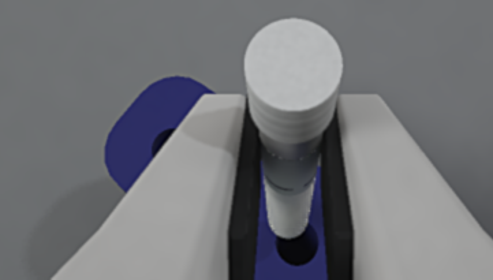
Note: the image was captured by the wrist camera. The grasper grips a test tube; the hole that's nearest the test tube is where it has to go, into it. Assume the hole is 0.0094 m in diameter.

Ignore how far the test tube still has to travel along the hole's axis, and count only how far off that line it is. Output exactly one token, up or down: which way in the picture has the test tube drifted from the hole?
up
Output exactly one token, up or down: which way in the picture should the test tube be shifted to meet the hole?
down
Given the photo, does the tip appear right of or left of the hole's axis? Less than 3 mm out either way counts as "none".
none
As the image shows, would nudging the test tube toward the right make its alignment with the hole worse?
No
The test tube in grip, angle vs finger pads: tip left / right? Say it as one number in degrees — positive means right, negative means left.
-1
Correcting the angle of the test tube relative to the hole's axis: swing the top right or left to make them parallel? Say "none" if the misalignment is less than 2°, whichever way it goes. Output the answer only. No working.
none
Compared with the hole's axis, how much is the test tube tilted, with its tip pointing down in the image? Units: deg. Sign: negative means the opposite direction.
0
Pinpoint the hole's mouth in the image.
(297, 242)
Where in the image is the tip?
(288, 217)
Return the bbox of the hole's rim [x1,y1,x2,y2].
[275, 219, 318, 266]
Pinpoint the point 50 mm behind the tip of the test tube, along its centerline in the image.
(290, 151)
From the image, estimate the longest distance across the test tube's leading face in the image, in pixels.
38 px
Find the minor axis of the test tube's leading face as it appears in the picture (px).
36 px
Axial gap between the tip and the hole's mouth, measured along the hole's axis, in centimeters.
Unclear from nearly end-on: probably 0.70 to 2.40 cm. A look from the side would settle it.
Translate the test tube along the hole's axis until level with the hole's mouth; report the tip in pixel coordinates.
(288, 226)
